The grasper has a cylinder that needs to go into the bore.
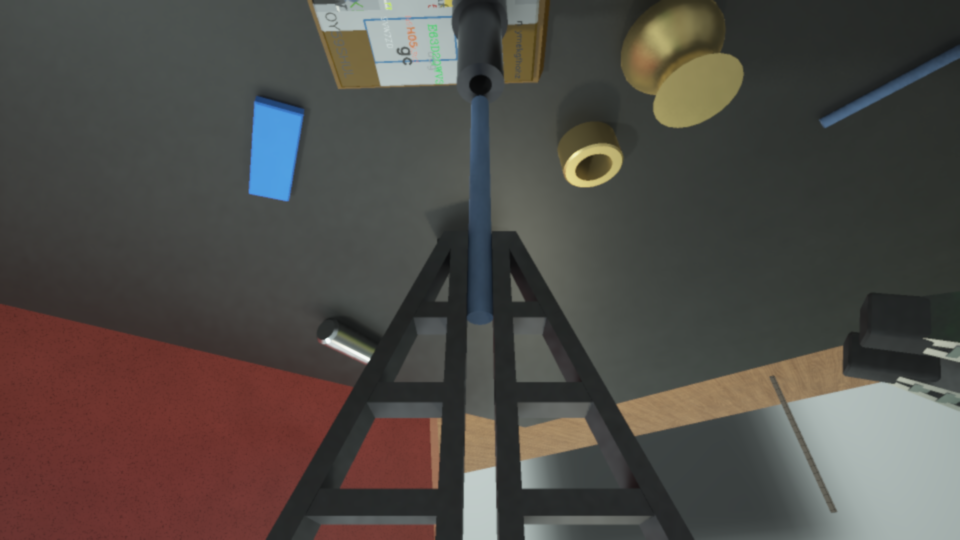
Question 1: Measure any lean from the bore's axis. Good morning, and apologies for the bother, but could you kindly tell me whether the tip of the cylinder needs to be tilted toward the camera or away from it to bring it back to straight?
Toward
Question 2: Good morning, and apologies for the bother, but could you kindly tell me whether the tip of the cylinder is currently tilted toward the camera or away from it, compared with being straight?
Away
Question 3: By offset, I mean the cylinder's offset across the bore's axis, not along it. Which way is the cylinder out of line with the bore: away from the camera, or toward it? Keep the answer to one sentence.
It is out of line away from the camera.
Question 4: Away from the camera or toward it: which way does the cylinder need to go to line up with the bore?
toward
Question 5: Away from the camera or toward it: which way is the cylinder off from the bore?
away
